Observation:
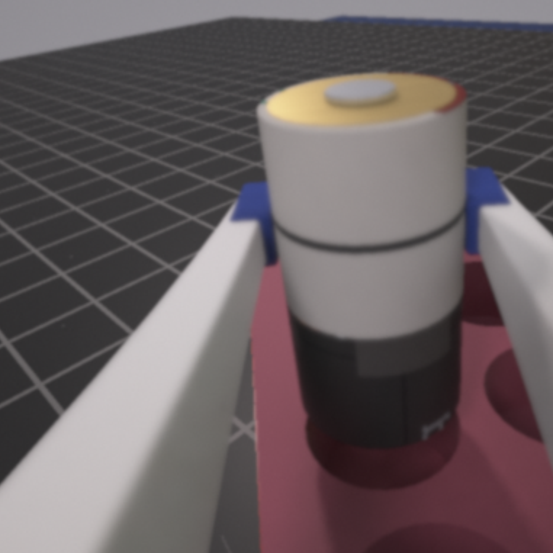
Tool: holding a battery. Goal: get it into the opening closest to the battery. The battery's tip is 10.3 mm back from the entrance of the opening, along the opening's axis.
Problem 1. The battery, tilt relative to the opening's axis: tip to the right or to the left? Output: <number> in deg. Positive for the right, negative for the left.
0
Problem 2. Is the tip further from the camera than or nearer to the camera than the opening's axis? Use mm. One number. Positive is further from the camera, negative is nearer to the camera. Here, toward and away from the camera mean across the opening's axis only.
0.0
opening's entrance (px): [381, 422]
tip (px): [379, 386]
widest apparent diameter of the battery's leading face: 160 px
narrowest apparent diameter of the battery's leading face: 114 px
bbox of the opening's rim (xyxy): [305, 370, 460, 489]
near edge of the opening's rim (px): [385, 490]
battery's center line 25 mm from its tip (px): [372, 285]
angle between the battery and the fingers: 90 degrees
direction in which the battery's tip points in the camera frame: [0.09, 0.89, 0.46]
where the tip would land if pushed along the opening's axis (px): [381, 422]
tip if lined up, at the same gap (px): [379, 386]
